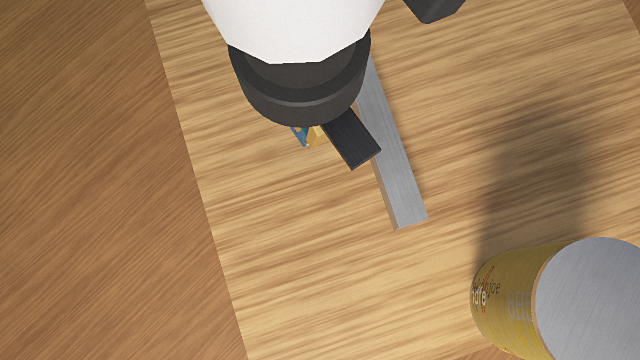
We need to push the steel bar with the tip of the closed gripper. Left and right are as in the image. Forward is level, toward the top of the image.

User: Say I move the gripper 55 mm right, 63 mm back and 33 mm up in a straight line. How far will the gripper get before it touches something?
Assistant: All the way
